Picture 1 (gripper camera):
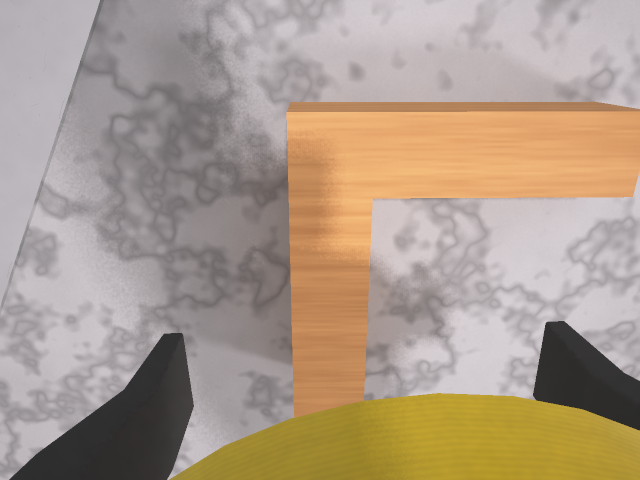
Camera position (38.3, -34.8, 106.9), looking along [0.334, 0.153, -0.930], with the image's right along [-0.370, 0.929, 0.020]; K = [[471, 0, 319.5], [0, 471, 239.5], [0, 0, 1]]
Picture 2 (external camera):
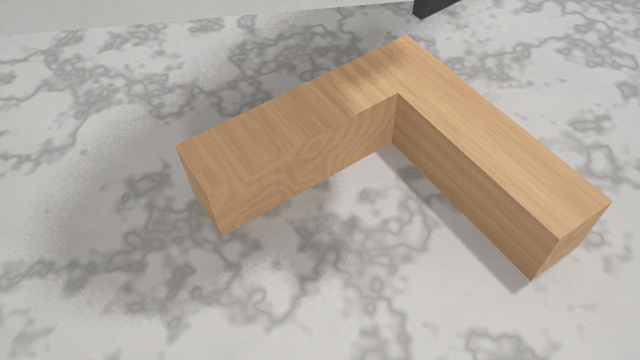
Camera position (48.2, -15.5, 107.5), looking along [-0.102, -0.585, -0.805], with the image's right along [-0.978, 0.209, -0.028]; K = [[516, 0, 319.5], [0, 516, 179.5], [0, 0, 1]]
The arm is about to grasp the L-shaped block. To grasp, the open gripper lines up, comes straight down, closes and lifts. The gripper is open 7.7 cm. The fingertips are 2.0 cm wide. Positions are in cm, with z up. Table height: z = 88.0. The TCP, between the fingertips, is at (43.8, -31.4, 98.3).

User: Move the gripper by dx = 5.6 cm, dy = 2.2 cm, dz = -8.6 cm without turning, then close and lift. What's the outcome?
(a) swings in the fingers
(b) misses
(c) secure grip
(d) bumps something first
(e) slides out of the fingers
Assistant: c
